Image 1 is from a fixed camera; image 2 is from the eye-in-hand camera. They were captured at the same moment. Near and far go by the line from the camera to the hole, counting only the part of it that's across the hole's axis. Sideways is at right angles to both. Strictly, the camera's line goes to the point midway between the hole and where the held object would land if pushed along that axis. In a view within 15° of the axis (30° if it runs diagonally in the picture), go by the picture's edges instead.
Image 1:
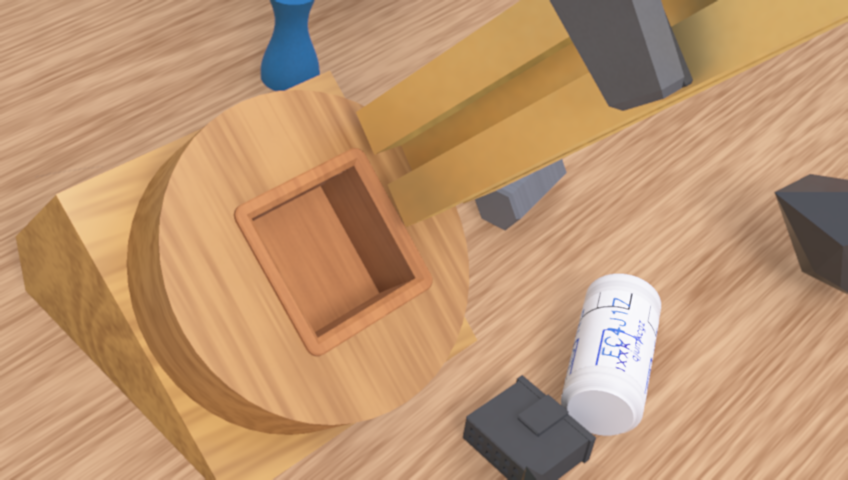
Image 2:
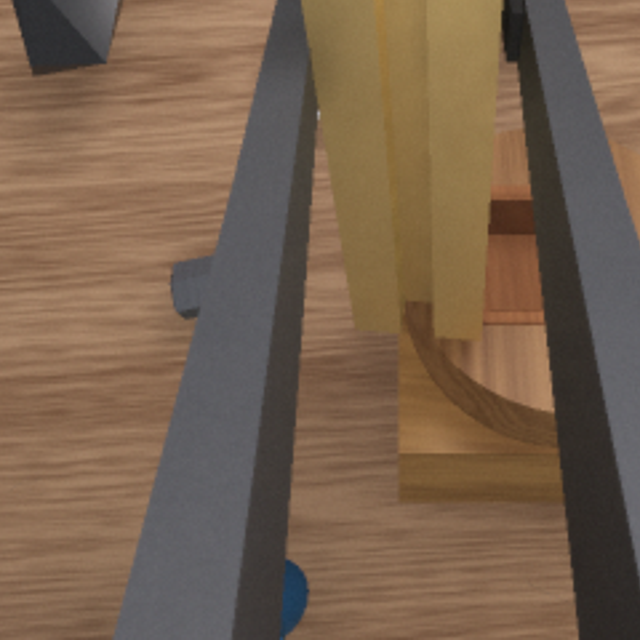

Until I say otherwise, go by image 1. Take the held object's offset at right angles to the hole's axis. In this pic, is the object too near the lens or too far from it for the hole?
Too far
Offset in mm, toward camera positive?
-32 mm
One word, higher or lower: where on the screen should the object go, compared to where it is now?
lower
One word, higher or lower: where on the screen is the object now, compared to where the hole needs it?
higher
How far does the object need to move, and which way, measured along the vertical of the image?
10 mm toward the bottom
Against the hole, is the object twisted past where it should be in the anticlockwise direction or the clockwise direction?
clockwise
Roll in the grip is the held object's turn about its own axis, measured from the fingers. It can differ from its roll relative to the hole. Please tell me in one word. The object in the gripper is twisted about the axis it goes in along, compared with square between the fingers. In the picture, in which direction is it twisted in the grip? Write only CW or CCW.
CW
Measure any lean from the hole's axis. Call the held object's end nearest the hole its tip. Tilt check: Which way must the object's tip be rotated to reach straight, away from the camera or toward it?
The tip must be rotated 2.1° away from the camera.
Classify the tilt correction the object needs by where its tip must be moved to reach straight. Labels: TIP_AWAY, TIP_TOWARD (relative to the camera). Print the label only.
TIP_AWAY
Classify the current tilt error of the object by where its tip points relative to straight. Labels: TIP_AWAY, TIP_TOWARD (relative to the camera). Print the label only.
TIP_TOWARD
